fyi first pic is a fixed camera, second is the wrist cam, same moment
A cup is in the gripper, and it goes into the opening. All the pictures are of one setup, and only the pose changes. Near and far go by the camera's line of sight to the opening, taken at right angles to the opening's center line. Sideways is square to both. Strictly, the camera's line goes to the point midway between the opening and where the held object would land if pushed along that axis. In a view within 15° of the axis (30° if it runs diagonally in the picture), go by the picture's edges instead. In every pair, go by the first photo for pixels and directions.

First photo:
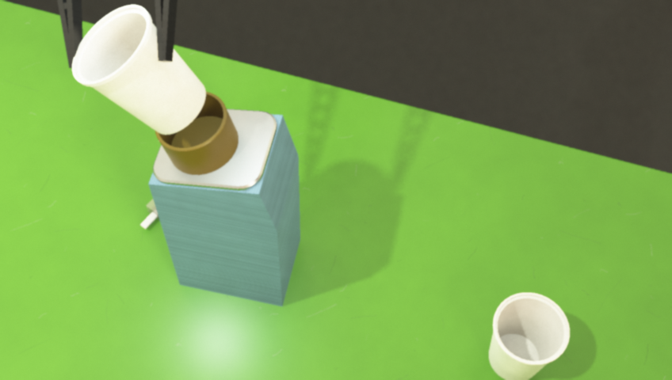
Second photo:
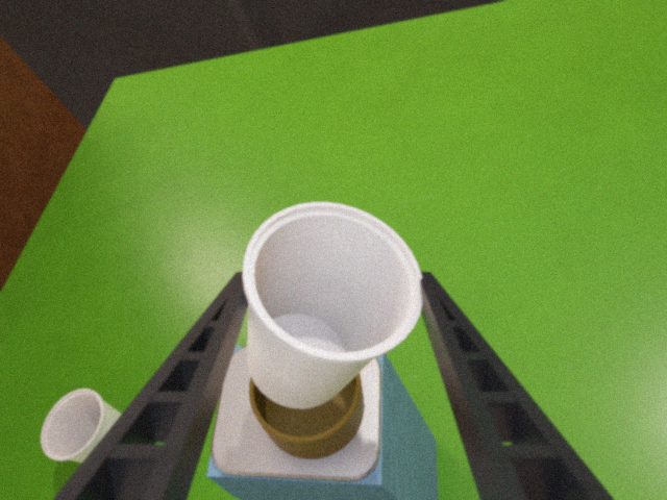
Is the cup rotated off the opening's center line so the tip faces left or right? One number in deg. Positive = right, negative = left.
16
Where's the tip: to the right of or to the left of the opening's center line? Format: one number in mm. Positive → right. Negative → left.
-1.9
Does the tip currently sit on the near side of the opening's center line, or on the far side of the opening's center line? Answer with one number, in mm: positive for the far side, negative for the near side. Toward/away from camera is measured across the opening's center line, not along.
-2.2
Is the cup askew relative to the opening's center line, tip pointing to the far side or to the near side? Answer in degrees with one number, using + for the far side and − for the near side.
-11
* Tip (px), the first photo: (178, 106)

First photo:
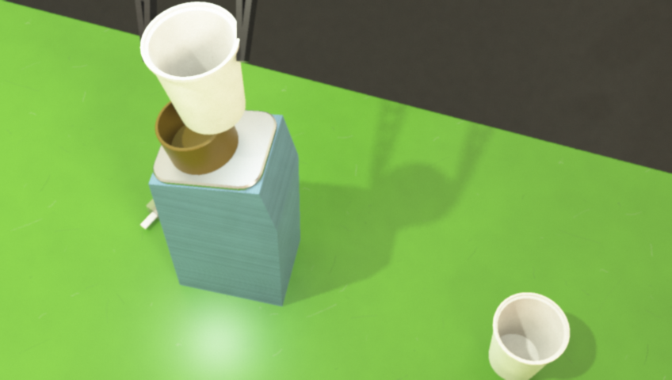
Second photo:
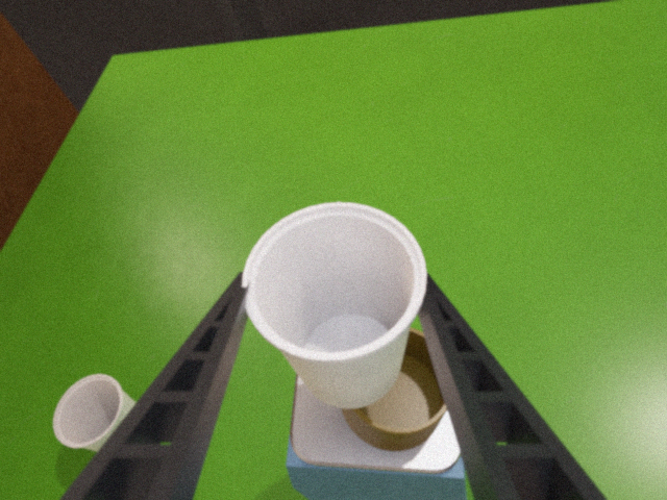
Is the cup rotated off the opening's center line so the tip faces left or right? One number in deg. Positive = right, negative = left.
-5
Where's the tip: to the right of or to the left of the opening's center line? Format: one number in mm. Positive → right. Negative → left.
12.7
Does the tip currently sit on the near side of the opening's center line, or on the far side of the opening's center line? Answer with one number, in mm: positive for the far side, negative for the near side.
-10.0
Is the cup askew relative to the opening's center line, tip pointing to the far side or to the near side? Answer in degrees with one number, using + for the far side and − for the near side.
4
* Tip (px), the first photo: (212, 107)

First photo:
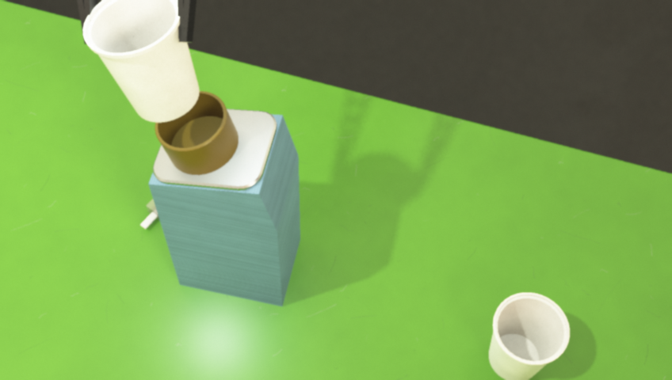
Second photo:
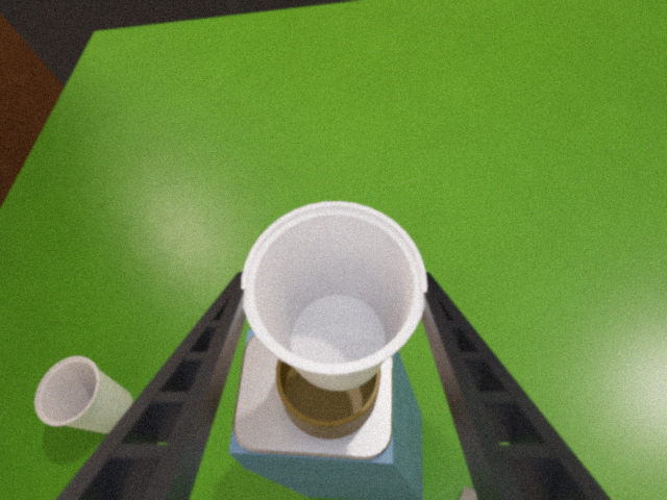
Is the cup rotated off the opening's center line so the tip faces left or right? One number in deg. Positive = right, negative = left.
-3
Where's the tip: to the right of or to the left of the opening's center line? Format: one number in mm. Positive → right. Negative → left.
-4.7
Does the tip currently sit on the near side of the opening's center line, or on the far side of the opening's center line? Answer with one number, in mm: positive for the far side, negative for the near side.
-0.5
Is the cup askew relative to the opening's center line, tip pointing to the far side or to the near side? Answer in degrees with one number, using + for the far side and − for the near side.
-3
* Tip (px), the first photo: (166, 97)
